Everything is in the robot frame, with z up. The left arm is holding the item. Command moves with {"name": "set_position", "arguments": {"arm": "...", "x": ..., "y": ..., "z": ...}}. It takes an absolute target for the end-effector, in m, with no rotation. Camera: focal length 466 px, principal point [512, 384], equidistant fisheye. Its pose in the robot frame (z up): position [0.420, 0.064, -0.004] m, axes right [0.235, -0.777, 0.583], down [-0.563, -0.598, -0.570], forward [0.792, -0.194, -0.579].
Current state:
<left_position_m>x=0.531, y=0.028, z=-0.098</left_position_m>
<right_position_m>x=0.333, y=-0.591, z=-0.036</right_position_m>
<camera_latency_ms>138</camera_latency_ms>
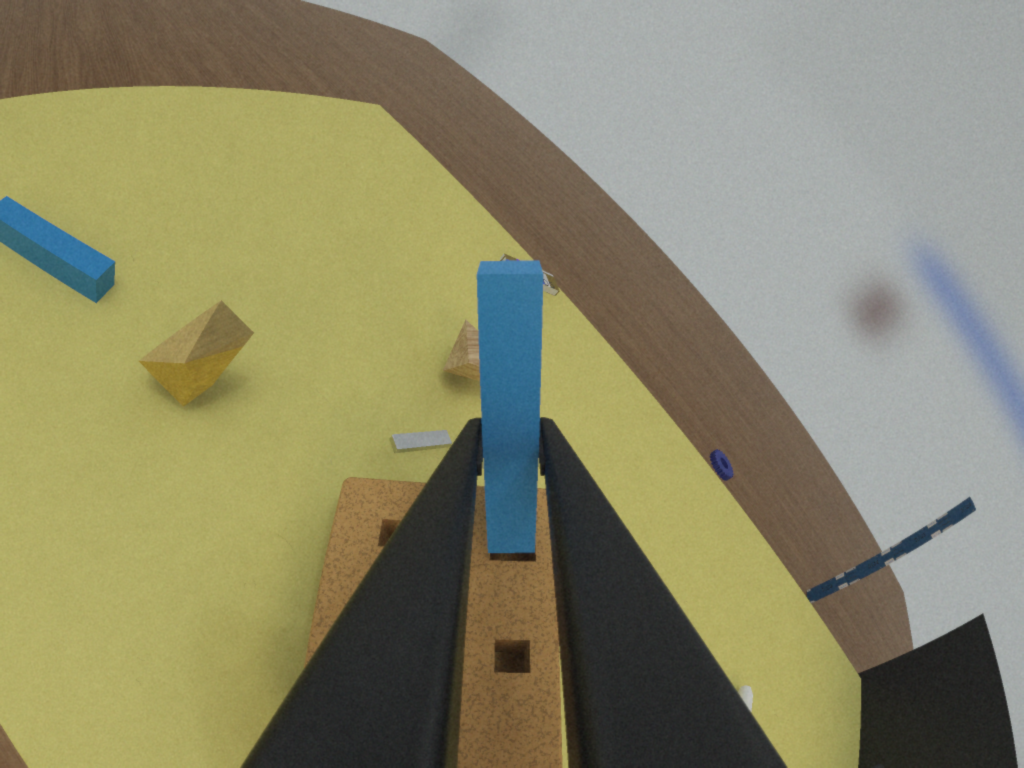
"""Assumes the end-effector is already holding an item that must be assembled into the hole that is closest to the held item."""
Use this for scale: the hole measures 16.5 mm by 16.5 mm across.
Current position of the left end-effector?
x=0.531, y=0.028, z=-0.098
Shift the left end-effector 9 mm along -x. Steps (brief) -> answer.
Now at x=0.531, y=0.028, z=-0.098
Move by x=-0.009, y=0.000, z=0.000
x: 0.531 - 0.009 = 0.522
y: 0.028 + 0.000 = 0.028
z: -0.098 + 0.000 = -0.098
Answer: {"name": "set_position", "arguments": {"arm": "left", "x": 0.522, "y": 0.028, "z": -0.098}}
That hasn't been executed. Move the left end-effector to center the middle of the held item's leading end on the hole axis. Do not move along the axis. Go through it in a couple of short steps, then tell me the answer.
Now at x=0.531, y=0.028, z=-0.098
Move by x=0.000, y=-0.001, z=0.000
x: 0.531 + 0.000 = 0.531
y: 0.028 - 0.001 = 0.027
z: -0.098 + 0.000 = -0.098
Answer: {"name": "set_position", "arguments": {"arm": "left", "x": 0.531, "y": 0.027, "z": -0.098}}
